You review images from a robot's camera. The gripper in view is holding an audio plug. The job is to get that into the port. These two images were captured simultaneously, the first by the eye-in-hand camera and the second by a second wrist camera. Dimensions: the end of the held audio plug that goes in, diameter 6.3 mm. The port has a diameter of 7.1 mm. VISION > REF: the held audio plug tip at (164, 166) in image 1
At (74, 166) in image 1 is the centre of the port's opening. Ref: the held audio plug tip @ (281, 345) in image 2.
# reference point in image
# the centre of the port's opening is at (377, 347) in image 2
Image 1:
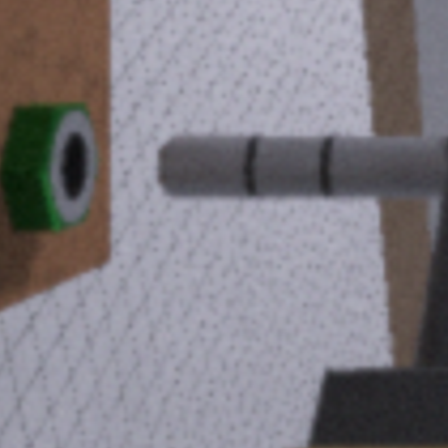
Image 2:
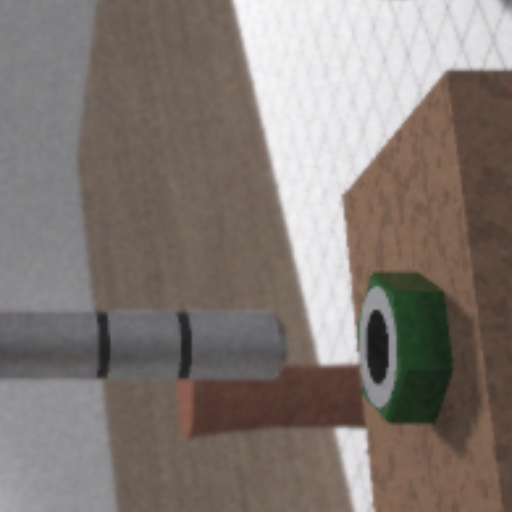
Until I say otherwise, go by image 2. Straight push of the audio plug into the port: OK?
Yes. It's lined up and straight, so push it straight in.
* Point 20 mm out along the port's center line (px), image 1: (271, 166)
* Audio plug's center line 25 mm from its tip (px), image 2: (13, 345)
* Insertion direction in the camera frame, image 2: [1.00, 0.00, 0.02]
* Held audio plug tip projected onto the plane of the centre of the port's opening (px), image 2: (377, 345)
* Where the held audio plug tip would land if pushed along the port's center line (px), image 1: (74, 166)
